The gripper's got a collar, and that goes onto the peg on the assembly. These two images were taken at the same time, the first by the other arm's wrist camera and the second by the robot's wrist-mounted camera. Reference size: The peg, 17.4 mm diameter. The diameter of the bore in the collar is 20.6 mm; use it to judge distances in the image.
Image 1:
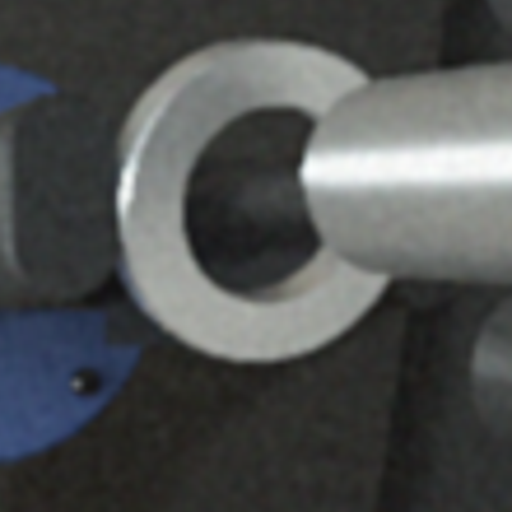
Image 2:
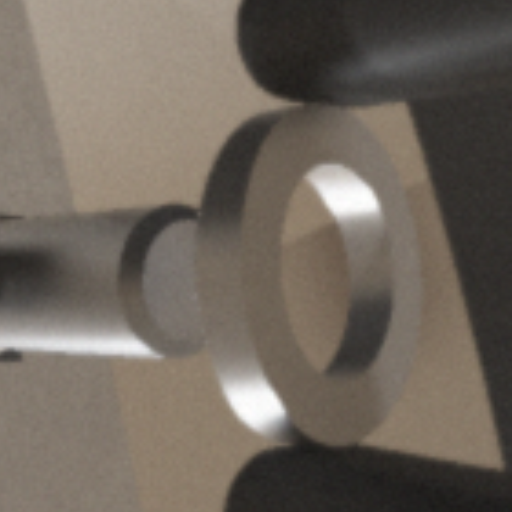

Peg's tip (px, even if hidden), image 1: [376, 178]
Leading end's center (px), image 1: [275, 205]
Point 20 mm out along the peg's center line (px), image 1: [270, 181]
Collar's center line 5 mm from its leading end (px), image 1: [255, 196]
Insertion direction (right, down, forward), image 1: [0.27, -0.04, -0.96]
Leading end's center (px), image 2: [295, 276]
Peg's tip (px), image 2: [189, 280]
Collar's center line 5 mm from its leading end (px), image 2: [337, 272]
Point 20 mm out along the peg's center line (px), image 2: [318, 277]
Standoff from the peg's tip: 19.0 mm
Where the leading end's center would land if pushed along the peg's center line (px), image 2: [173, 279]
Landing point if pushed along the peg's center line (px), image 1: [376, 204]

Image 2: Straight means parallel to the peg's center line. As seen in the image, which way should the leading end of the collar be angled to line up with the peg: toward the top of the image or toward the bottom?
top

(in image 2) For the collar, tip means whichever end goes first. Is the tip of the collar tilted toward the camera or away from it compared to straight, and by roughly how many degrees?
Toward the camera, 11°

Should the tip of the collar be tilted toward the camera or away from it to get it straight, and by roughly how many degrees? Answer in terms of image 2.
Away from the camera, 11°

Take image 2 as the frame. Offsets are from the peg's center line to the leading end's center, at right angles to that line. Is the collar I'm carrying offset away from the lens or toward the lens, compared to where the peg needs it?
It's offset toward the lens.
